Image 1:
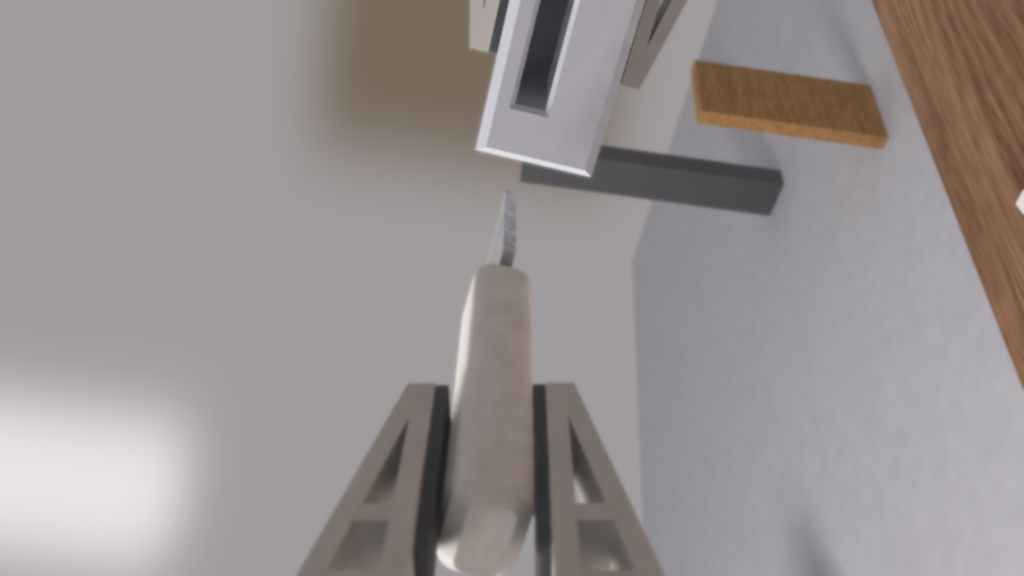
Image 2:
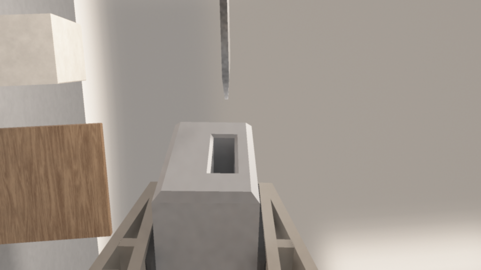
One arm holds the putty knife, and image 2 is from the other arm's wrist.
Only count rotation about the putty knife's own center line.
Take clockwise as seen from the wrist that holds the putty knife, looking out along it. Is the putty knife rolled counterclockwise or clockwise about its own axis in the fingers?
Clockwise
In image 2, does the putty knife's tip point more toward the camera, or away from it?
Away
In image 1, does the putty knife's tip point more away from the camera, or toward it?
Away
